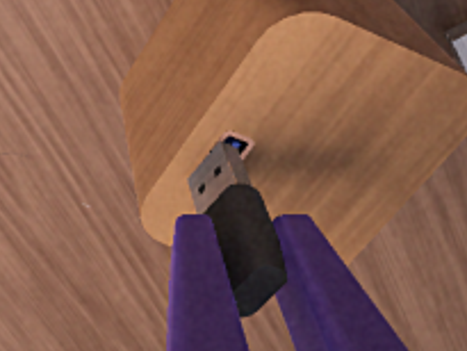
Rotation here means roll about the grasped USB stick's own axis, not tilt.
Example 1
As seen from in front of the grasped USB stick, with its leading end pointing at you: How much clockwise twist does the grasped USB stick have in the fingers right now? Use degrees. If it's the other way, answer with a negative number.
-30
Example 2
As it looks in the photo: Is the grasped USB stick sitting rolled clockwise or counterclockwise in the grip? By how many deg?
clockwise, 30°
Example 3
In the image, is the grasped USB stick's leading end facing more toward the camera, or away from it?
away
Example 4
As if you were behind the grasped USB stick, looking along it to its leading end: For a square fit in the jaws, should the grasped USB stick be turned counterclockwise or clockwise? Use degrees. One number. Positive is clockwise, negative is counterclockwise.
-30
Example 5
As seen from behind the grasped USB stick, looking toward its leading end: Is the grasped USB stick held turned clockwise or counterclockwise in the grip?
clockwise
